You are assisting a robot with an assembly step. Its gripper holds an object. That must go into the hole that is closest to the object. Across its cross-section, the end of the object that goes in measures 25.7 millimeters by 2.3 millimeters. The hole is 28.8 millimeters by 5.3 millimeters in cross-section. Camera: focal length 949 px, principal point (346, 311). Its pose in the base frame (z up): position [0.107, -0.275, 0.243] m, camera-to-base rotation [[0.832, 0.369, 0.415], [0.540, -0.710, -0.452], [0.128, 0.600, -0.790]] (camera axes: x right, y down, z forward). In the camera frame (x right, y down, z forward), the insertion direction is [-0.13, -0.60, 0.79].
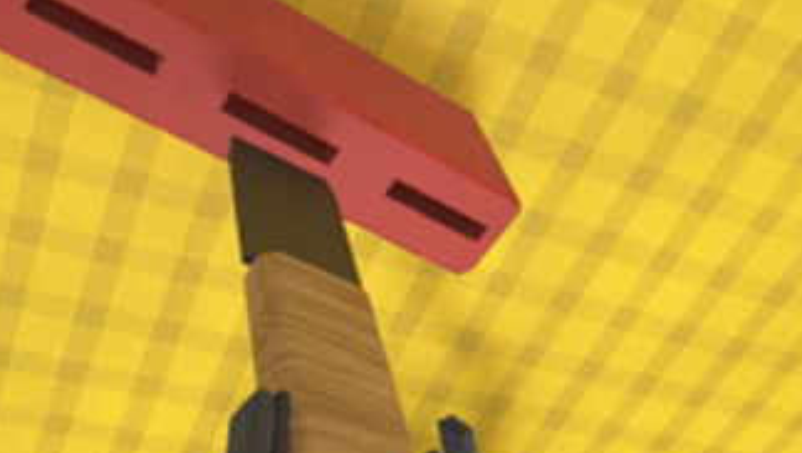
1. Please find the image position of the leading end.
(279, 159)

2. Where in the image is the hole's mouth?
(281, 130)

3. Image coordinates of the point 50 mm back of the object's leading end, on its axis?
(309, 297)

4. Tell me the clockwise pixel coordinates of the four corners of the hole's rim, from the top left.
(230, 90), (341, 148), (328, 167), (218, 110)

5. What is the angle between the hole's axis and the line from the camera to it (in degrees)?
26.5°

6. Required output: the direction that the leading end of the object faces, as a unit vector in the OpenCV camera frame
[-0.16, -0.61, 0.77]

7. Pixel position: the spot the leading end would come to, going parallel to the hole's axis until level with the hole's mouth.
(276, 138)

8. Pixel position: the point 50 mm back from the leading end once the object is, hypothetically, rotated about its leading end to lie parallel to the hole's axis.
(300, 293)

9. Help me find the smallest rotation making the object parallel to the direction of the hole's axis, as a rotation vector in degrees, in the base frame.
[0, -2, 0]

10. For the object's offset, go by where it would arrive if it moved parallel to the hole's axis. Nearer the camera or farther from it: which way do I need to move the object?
Nearer the camera.

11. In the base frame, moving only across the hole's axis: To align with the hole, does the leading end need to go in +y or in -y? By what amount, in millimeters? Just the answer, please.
+y, 2 mm

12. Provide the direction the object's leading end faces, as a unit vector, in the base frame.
[-0.04, 0.00, -1.00]

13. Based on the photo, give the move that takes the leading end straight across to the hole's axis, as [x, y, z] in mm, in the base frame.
[-0.2, 2.3, 0.0]

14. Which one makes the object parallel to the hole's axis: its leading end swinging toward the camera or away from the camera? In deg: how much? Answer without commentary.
away, 1.3°

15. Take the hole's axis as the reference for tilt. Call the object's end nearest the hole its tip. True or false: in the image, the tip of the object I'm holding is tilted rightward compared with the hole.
False

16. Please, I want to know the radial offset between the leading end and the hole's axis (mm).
2 mm
